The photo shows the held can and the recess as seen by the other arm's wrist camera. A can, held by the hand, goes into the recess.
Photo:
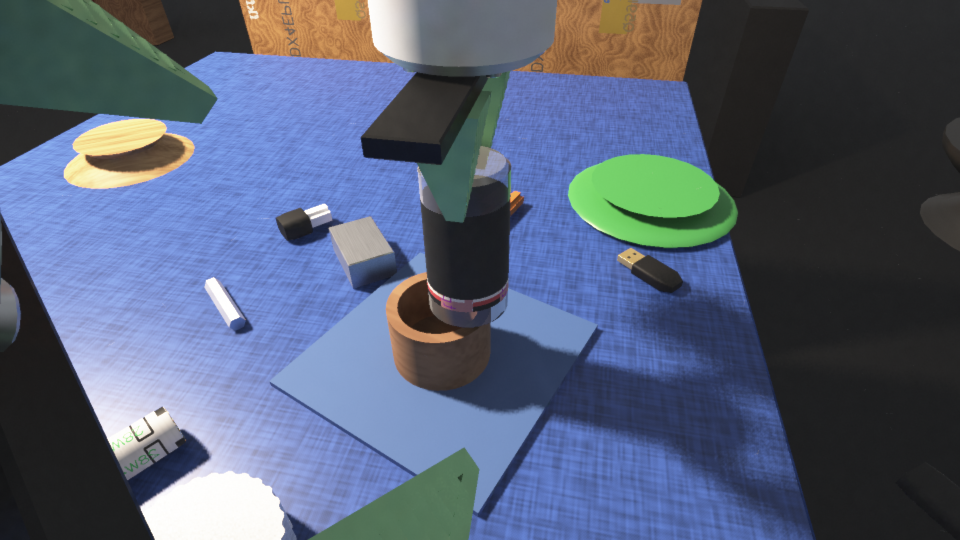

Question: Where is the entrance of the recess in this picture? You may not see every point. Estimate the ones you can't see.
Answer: (438, 303)

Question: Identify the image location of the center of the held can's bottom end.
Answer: (468, 304)

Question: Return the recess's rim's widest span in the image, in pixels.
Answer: 82 px

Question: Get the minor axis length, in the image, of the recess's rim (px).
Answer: 56 px

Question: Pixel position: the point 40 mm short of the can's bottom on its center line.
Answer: (466, 228)

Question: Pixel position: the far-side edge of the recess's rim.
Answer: (438, 277)

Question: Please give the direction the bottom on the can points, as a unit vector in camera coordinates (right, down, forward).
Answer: [0.01, 0.81, 0.59]

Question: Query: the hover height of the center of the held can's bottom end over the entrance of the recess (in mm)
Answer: 2.3 mm

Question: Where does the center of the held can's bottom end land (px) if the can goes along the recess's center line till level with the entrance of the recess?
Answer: (468, 308)

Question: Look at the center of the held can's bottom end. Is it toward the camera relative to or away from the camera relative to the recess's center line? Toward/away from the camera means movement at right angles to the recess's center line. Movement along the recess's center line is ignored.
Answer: Toward

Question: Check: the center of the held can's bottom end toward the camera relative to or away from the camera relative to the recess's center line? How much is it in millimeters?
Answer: Toward, 3.8 mm

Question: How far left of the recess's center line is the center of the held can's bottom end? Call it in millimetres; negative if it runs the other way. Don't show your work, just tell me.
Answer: -13.7

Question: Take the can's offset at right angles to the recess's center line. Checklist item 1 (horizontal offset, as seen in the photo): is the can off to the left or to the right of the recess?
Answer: Right

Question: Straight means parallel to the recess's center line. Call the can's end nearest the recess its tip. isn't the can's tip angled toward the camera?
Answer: yes

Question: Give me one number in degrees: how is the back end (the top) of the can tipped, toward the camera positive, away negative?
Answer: -4°
